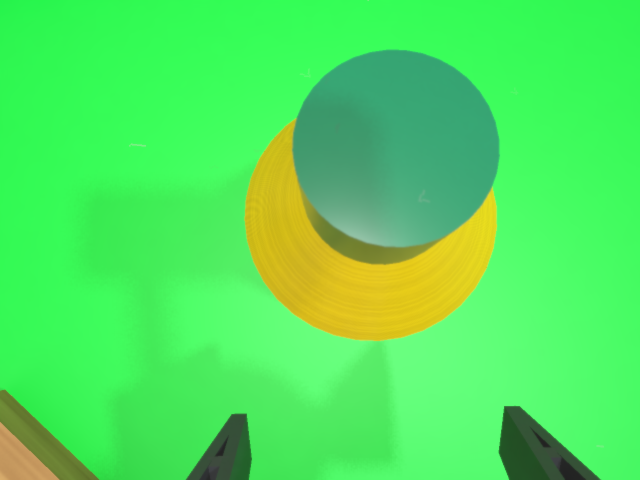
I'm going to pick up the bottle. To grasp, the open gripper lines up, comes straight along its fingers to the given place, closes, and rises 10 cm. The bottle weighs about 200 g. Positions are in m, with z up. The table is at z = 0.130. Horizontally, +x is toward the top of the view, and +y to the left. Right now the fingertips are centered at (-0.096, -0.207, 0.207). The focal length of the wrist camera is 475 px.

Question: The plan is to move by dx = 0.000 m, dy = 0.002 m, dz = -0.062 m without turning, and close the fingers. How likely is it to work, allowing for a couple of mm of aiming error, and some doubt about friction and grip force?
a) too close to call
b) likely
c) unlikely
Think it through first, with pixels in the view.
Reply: Open fingertips: (272, 395) and (438, 391)
Their height above the table: 0.015 m
Way in: clear.
Between the pads: nothing. They close 0.020 m to the side of it.
Answer: c
